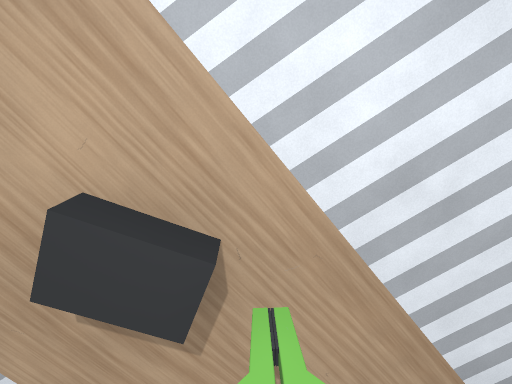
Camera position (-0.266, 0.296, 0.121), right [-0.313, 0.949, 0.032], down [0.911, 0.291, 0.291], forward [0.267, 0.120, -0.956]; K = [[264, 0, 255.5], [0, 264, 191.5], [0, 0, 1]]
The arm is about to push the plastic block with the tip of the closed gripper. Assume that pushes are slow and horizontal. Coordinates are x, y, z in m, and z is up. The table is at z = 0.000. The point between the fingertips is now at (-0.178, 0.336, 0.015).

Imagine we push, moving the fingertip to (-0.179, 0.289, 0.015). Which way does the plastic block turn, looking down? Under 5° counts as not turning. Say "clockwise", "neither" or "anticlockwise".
neither

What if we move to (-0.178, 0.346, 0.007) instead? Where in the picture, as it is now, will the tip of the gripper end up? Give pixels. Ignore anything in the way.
(287, 308)

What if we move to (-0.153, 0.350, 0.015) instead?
(281, 360)
